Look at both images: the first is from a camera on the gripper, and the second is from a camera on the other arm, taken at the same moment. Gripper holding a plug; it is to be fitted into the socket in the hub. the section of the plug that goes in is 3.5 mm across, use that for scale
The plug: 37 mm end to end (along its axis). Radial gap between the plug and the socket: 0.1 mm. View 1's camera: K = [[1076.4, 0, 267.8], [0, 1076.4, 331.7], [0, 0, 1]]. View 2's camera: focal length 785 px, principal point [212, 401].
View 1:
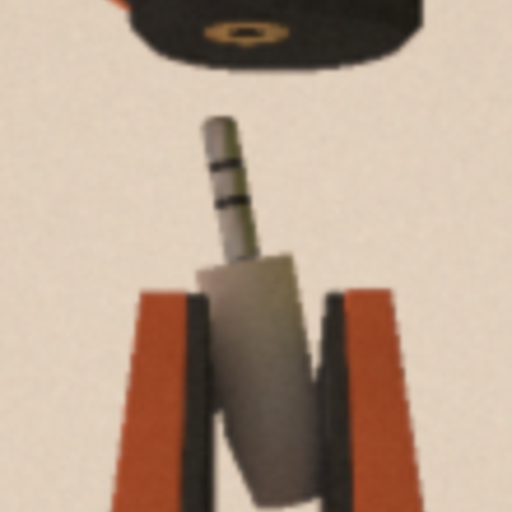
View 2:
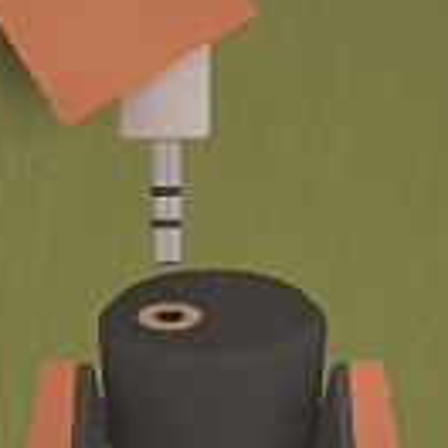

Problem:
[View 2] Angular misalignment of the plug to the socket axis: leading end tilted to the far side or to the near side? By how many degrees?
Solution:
near side, 10°
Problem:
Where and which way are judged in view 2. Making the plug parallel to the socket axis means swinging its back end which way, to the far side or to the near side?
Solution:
near side
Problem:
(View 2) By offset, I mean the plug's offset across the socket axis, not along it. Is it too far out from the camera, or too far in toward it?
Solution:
Too far in toward the camera, 2.9 mm.
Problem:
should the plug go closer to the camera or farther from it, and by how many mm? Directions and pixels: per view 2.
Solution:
farther from the camera, 2.9 mm
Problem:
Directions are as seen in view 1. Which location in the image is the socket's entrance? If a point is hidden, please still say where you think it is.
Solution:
[247, 32]
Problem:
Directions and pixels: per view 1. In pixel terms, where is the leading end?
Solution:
[217, 118]
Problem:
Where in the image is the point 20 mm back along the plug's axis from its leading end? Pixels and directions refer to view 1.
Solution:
[254, 323]
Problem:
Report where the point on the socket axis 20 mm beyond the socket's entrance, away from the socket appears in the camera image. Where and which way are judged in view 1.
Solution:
[248, 242]
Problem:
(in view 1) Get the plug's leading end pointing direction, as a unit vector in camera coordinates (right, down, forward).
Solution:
[-0.18, -0.98, -0.03]
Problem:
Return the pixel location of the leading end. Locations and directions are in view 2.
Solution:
[167, 263]
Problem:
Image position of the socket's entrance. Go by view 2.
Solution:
[169, 316]
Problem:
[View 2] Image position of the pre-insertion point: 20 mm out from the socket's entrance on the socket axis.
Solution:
[164, 152]
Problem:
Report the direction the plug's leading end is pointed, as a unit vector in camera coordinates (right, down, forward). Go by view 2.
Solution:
[0.00, 0.93, 0.36]
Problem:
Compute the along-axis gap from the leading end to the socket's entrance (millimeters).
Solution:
8.1 mm
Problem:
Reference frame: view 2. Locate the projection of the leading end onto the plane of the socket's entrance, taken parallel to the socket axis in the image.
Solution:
[169, 326]
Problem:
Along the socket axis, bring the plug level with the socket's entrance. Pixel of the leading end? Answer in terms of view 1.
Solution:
[217, 33]
